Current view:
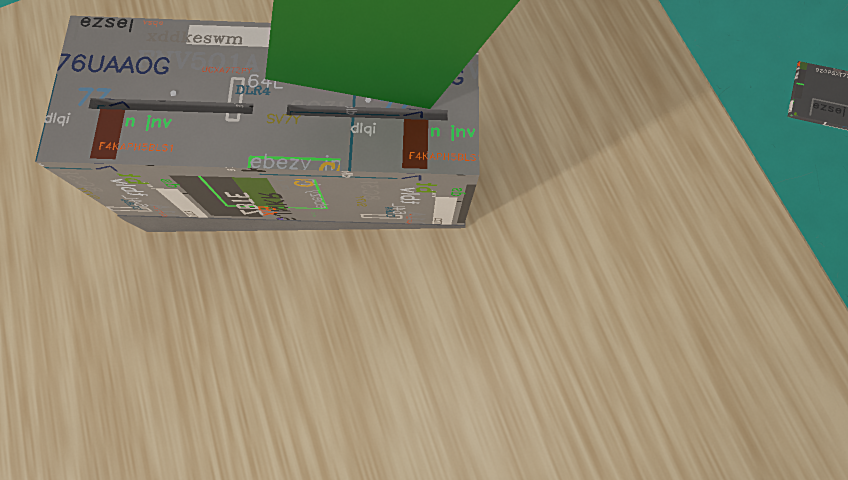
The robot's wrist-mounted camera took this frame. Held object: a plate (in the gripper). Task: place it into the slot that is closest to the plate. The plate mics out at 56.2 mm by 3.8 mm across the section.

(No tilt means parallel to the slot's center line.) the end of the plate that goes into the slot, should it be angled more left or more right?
right
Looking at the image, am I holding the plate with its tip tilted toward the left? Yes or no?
Yes
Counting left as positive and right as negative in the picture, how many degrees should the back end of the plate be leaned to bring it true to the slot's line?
16°
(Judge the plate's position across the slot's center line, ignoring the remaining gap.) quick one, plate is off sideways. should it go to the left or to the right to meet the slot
to the right
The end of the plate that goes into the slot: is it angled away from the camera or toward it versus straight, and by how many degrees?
Away from the camera, 9°
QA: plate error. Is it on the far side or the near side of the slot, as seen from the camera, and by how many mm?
Far side, 4.4 mm
